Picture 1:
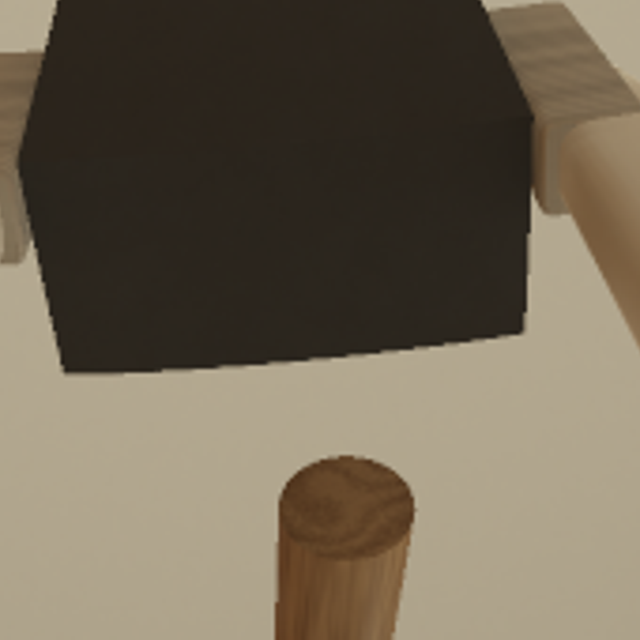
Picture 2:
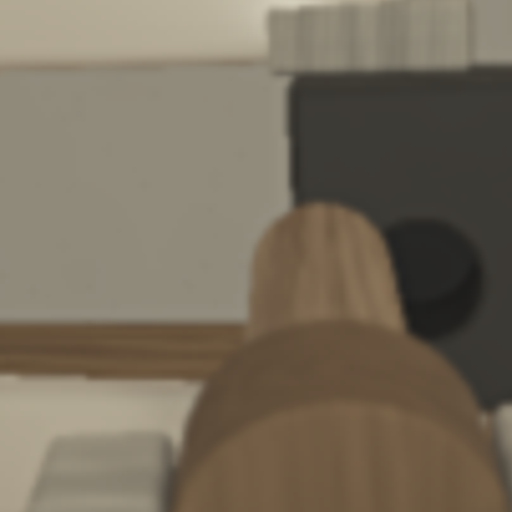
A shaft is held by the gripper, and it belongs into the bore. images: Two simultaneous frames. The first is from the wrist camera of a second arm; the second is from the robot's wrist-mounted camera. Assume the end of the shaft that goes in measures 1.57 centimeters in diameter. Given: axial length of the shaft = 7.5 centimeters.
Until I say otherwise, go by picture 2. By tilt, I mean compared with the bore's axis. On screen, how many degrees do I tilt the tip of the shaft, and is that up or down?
4°, down
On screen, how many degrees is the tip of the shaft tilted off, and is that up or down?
4°, up
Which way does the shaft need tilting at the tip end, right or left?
Right
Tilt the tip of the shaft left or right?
Right
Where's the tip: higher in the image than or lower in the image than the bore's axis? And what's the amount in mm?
7.9 mm higher
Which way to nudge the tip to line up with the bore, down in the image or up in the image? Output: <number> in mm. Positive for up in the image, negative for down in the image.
-7.9
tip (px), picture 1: [346, 507]
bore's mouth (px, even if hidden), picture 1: [250, 270]
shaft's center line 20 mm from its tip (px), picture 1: [338, 592]
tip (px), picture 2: [320, 270]
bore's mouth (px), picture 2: [420, 284]
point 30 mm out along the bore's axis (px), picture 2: [420, 340]
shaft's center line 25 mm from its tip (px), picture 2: [325, 341]
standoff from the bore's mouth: 29.2 mm
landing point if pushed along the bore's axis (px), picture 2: [333, 224]
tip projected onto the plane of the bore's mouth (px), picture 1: [336, 329]
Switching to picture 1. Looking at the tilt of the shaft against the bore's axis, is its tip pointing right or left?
right
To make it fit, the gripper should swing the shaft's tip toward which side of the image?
Left
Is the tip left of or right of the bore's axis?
right
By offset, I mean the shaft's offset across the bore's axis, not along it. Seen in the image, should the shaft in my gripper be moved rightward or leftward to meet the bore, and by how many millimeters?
Leftward, 8.4 mm
